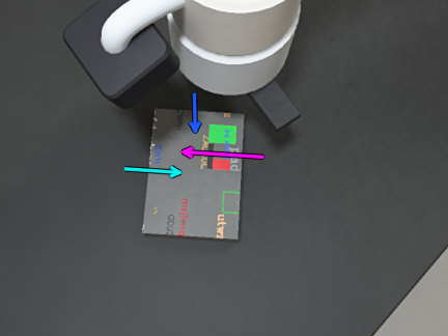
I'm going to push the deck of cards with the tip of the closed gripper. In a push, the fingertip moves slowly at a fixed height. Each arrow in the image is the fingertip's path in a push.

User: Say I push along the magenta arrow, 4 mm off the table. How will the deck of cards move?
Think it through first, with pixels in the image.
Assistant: The push goes from [262, 157] to [183, 151].
In the image, it goes mostly left.
The center of mass is at [195, 175].
The push's line passes above the center of mass.
Pushing left, above the center of mass, turns it counterclockwise.
Answer: It slides, and turns counterclockwise by about 45° (seen from above).
